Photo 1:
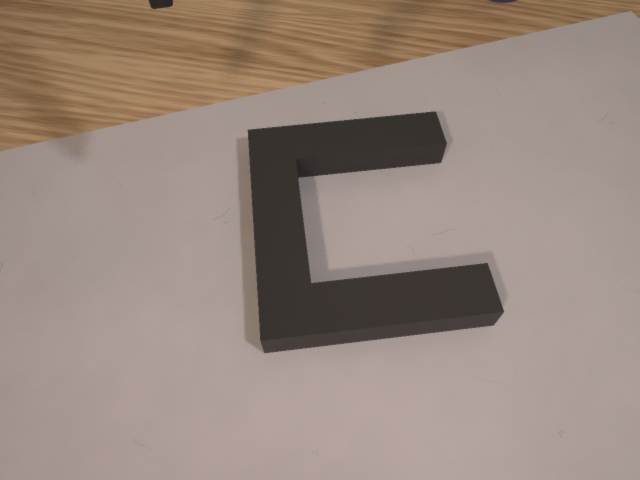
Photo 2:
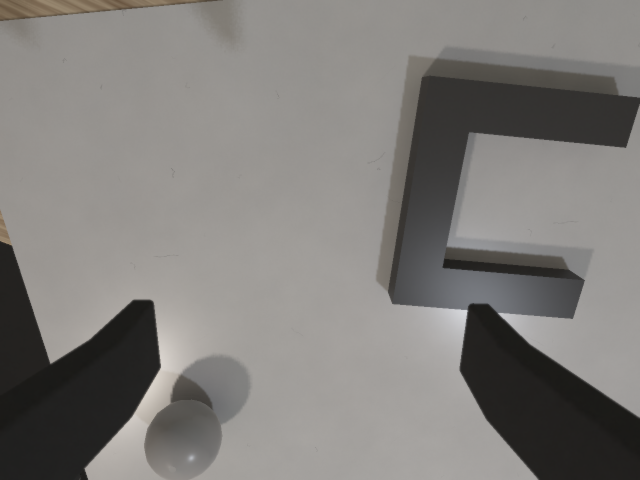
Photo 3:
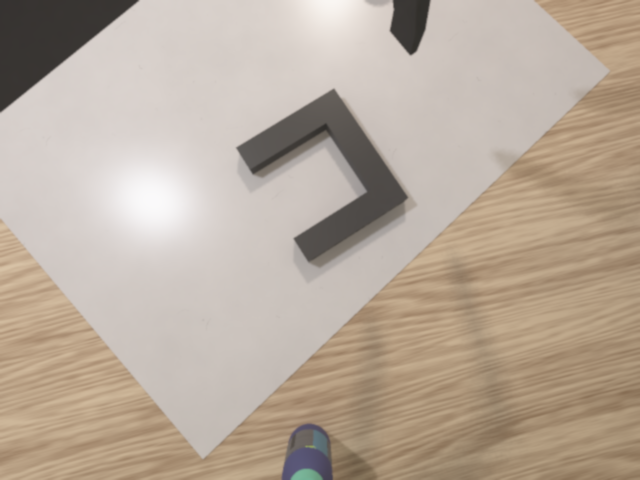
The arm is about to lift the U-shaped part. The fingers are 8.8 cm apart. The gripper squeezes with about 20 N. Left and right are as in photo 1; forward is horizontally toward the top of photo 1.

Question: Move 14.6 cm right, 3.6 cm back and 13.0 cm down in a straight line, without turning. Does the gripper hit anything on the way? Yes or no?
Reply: No
